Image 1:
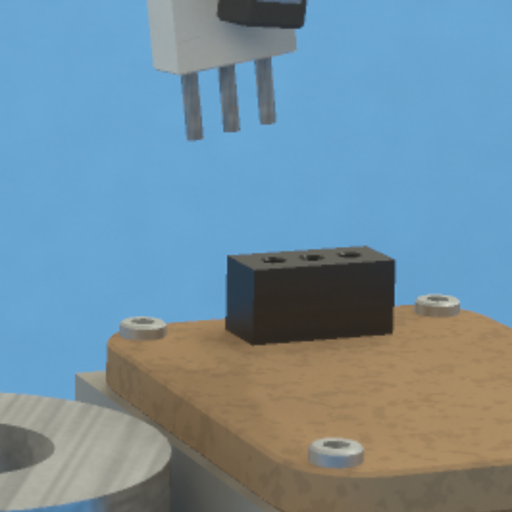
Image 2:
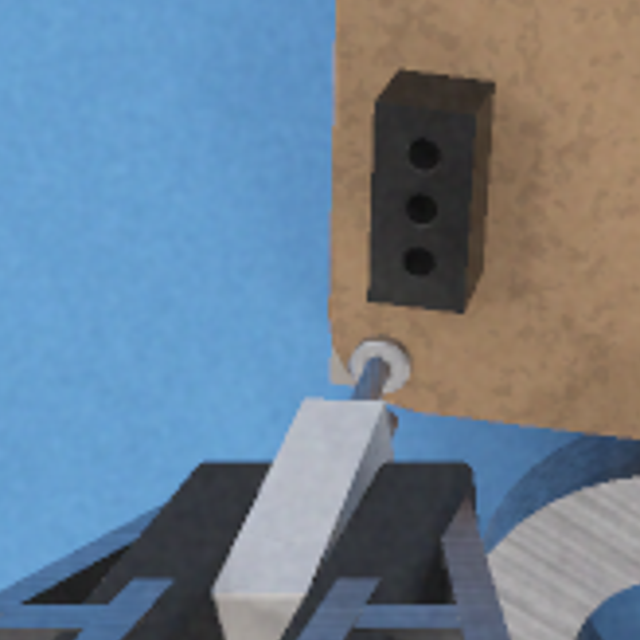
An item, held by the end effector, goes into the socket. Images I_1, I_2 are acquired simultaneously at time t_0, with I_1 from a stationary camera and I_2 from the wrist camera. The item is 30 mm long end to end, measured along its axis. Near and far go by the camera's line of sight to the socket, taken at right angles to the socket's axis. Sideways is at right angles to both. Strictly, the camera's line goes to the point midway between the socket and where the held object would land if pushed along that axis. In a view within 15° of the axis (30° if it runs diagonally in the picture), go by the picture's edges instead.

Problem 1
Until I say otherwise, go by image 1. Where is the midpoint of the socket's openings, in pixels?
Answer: (311, 257)

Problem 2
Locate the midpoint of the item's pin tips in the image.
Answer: (231, 130)

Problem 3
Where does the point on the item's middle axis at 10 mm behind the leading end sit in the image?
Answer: (224, 48)

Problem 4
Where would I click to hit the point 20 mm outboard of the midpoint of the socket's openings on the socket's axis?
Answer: (316, 96)

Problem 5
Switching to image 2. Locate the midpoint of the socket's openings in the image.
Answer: (420, 211)

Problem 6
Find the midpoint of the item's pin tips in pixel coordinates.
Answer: (386, 419)

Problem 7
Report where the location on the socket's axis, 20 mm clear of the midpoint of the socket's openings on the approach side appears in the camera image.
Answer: (365, 308)

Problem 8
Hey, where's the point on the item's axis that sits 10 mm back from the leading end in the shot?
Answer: (355, 497)

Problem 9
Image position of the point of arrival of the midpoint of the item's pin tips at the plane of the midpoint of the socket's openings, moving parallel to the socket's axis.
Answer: (428, 330)

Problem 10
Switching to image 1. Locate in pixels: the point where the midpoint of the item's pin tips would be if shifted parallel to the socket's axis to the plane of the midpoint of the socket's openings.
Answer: (228, 265)

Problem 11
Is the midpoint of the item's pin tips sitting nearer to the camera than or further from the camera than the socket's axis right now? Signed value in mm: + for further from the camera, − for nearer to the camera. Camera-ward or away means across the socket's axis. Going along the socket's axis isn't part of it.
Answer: -5.7

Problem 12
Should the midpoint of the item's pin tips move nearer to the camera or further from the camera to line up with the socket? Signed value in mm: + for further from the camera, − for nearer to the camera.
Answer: +5.7

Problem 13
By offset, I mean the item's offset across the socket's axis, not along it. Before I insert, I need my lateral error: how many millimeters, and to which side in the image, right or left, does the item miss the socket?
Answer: 10.0 mm, left

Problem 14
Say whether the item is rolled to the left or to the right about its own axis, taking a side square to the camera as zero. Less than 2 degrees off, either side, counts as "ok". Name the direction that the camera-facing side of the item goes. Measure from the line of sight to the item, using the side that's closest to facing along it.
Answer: Right

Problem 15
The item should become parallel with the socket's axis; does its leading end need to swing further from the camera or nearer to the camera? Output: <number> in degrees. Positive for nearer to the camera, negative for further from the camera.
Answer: +3

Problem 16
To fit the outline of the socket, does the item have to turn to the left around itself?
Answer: Yes

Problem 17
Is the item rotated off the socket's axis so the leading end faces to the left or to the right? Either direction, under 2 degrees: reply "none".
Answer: Right

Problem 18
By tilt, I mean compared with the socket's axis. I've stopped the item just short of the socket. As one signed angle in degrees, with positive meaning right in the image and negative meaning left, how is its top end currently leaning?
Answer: -6°
